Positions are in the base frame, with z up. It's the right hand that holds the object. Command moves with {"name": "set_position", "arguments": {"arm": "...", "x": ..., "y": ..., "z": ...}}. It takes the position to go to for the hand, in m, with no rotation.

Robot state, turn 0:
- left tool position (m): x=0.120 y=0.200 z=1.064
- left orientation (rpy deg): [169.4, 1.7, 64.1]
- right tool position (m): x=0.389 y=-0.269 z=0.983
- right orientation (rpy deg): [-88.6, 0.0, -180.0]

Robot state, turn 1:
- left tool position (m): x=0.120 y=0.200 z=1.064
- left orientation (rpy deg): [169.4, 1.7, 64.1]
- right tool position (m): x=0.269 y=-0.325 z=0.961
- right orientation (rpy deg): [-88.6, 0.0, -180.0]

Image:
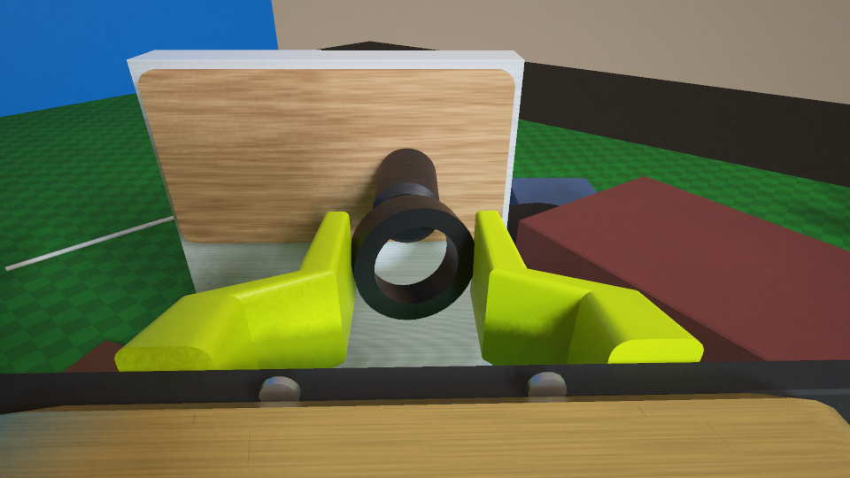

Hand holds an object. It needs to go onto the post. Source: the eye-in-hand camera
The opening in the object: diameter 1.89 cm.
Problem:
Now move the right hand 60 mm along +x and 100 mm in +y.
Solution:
{"name": "set_position", "arguments": {"arm": "right", "x": 0.329, "y": -0.225, "z": 0.961}}
